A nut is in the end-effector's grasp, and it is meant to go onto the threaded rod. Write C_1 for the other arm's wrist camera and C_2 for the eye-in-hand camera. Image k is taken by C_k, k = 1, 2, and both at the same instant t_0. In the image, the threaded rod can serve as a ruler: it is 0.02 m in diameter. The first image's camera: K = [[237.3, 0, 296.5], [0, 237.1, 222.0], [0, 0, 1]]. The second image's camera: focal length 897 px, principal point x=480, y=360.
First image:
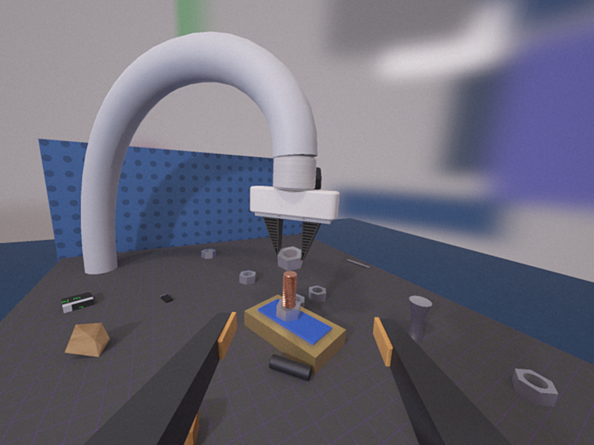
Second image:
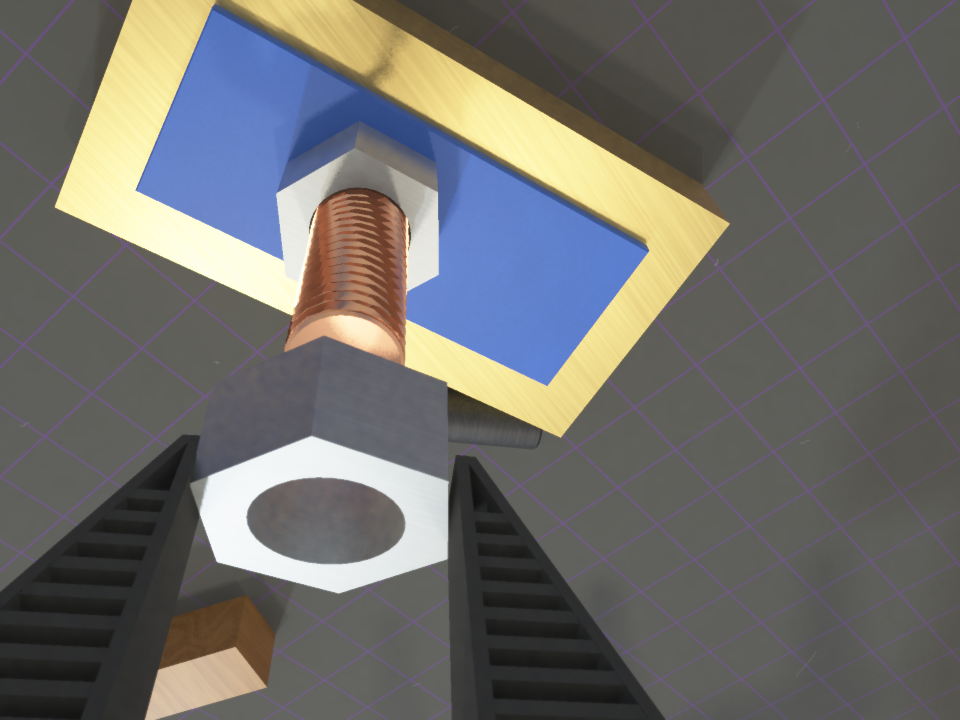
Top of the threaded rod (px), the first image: x=290, y=273
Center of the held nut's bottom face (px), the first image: x=290, y=263
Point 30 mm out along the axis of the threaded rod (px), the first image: x=291, y=253
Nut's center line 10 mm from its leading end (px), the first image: x=290, y=257
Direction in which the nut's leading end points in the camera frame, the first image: [0.02, 0.90, 0.43]
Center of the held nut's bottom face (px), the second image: x=336, y=423
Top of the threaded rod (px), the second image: x=344, y=364
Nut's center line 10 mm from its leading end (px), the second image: x=331, y=480
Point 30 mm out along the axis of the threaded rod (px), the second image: x=328, y=489
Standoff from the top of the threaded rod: 15.6 mm
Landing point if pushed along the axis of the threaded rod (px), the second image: x=344, y=364
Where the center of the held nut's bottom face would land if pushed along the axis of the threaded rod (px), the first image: x=290, y=273
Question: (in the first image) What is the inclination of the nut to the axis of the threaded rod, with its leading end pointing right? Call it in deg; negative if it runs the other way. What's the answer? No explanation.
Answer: 4
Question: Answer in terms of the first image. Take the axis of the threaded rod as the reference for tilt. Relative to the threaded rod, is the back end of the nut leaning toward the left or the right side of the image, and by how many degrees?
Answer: Toward the left side, 4 degrees
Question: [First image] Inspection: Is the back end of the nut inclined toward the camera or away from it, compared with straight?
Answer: The back end is inclined 13° toward the camera.
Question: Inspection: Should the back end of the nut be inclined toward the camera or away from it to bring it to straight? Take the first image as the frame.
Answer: The back end should be inclined 13° away from the camera.
